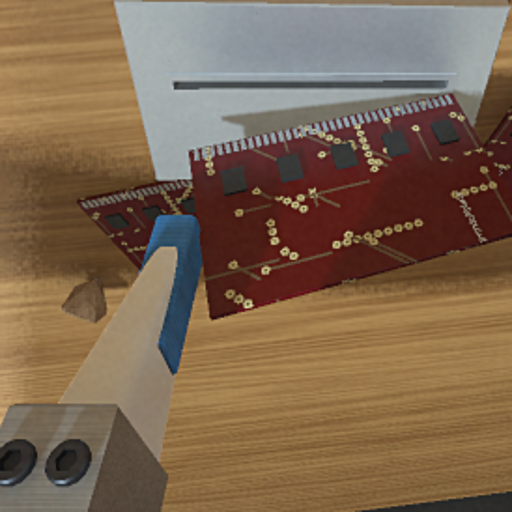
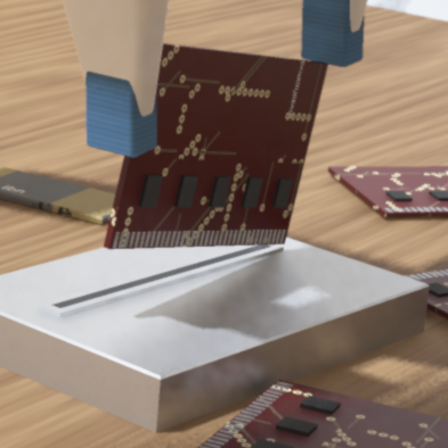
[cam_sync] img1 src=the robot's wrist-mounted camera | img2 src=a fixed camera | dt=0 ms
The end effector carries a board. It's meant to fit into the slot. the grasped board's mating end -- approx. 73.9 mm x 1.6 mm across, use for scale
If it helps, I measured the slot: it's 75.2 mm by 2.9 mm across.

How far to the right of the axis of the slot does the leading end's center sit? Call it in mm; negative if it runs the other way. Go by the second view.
+7

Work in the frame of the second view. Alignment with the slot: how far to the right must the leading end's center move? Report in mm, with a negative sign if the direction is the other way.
-7

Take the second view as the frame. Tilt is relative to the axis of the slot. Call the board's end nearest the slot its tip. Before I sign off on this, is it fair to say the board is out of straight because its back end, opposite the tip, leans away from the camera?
Yes

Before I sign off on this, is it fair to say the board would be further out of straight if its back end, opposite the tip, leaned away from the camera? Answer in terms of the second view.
Yes

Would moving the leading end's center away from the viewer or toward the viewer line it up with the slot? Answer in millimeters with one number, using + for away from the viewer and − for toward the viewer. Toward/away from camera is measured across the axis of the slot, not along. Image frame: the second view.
+2

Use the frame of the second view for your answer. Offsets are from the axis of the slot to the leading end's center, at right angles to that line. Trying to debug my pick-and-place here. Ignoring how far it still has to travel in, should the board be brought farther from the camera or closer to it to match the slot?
Farther

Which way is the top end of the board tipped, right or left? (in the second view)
It's tipped right.

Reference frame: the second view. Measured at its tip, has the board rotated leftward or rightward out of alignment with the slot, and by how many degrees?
Leftward, 8°
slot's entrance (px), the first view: x=314, y=84
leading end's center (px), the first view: x=326, y=122
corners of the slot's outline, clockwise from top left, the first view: x=173, y=81, x=447, y=80, x=445, y=88, x=175, y=89
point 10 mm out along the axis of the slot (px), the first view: x=316, y=110
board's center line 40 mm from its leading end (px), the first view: x=371, y=246
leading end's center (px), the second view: x=199, y=246
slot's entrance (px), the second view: x=168, y=274
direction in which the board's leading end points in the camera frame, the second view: [-0.23, 0.96, 0.14]
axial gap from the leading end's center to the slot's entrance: 8 mm
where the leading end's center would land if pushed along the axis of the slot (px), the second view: x=196, y=278
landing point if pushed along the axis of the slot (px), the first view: x=325, y=101

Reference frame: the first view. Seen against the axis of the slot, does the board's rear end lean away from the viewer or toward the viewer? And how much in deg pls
away, 2°

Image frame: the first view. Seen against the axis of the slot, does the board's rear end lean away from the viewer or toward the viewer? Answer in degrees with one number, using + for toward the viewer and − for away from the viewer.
-2
